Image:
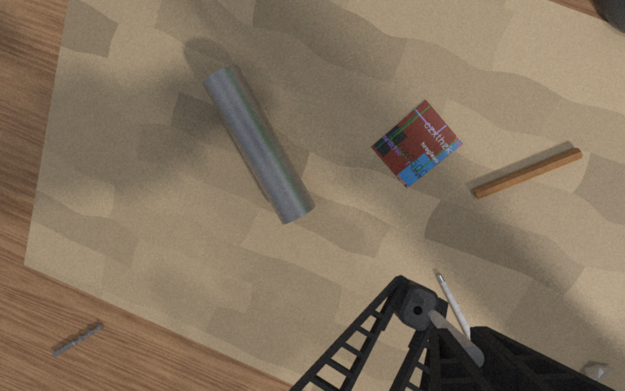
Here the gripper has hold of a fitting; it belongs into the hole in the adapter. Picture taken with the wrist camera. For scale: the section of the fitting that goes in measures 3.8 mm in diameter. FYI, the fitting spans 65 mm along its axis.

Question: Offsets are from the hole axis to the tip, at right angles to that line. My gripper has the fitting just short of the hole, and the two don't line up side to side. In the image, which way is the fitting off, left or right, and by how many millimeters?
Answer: Right, 4.1 mm
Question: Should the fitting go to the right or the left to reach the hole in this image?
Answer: The left
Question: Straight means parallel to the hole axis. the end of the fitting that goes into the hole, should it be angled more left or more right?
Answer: left
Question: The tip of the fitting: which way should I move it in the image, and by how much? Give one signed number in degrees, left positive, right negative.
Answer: 5°
